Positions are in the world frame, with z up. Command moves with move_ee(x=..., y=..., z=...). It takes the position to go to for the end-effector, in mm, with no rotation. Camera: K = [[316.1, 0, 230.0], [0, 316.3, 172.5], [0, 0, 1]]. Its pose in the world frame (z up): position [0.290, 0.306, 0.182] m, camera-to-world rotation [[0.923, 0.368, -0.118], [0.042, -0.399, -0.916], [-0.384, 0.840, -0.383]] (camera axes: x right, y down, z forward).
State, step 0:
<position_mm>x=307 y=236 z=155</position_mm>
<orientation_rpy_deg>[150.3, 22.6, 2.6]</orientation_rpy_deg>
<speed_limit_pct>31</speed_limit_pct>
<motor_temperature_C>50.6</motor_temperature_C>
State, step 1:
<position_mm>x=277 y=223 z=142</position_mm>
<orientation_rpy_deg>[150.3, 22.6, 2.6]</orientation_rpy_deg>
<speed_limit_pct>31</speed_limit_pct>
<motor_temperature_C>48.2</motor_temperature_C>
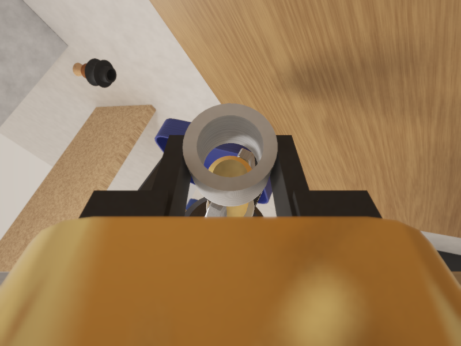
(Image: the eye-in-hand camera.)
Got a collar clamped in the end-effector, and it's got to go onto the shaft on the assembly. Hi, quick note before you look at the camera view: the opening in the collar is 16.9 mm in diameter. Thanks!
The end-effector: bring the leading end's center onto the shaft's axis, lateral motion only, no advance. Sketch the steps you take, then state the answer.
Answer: Now at x=277 y=223 z=142
Move by x=0 y=0 z=2
x: 277 + 0 = 277
y: 223 + 0 = 223
z: 142 + 2 = 144
Answer: move_ee(x=277, y=223, z=144)
